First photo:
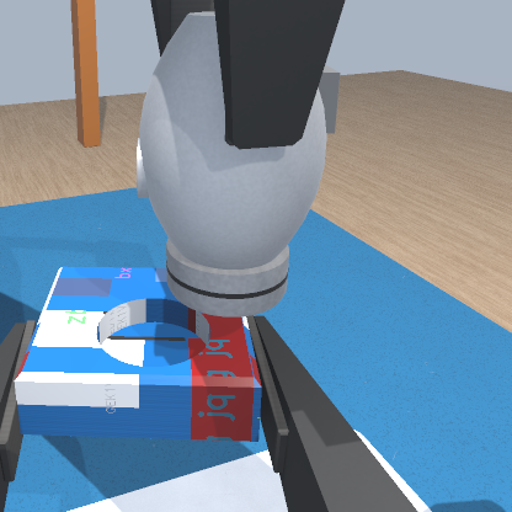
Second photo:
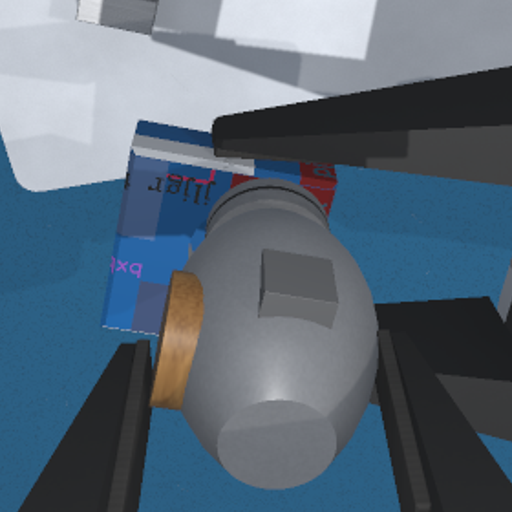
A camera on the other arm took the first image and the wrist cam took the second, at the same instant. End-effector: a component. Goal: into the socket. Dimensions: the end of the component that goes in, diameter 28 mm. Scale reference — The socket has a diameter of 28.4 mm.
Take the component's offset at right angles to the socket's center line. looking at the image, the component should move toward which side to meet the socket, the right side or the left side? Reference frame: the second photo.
the left side
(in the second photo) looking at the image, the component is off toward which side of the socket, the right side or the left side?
the right side
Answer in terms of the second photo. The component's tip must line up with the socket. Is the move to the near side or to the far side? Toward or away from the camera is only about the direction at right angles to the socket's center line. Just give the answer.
far side
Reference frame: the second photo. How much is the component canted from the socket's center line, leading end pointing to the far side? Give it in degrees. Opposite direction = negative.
0
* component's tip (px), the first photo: x=225, y=284
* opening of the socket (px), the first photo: x=153, y=329
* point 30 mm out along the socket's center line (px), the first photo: x=152, y=218
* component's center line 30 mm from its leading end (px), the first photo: x=229, y=164
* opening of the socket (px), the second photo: x=244, y=255
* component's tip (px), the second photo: x=267, y=228
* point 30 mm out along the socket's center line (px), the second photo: x=244, y=335
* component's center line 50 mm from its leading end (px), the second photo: x=274, y=388
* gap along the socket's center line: 14 mm
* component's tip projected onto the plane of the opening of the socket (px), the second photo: x=266, y=197
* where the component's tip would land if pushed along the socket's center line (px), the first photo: x=224, y=334
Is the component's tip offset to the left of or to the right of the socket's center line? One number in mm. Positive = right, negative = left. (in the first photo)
17
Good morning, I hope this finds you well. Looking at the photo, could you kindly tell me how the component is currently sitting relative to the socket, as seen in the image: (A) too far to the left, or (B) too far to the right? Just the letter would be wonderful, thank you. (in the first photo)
B
